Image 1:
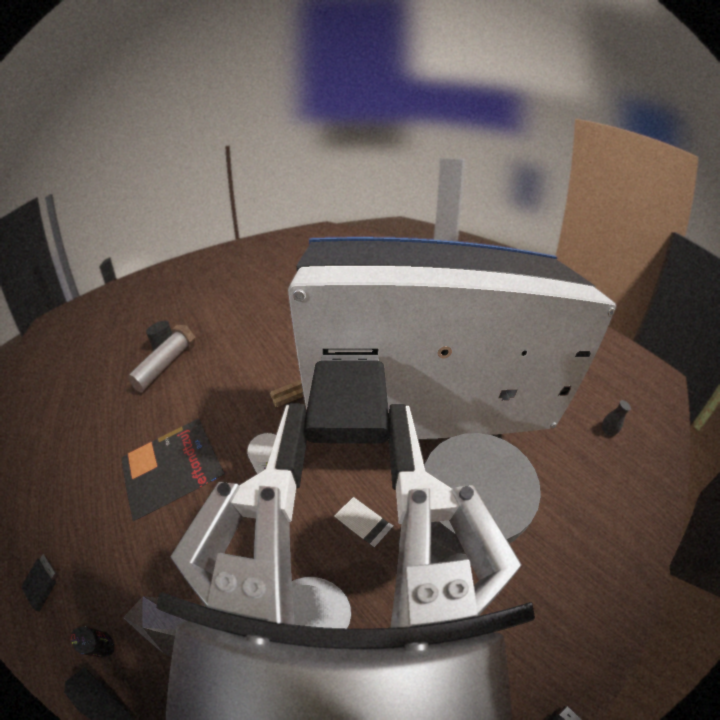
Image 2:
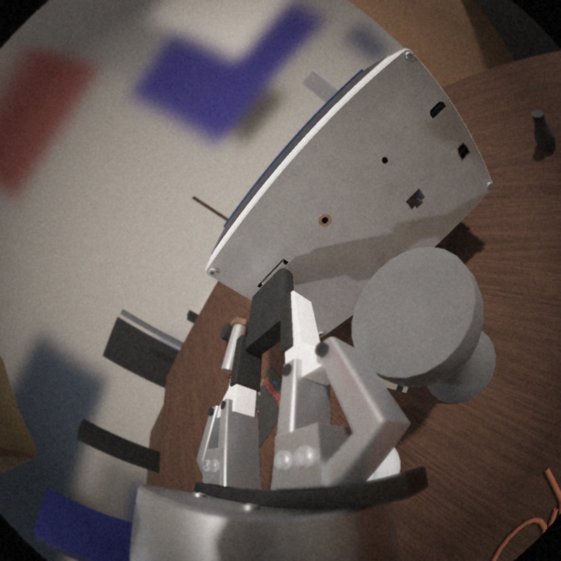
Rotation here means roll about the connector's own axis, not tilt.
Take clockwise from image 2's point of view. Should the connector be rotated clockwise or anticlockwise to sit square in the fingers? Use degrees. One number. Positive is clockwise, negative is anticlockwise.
0.0
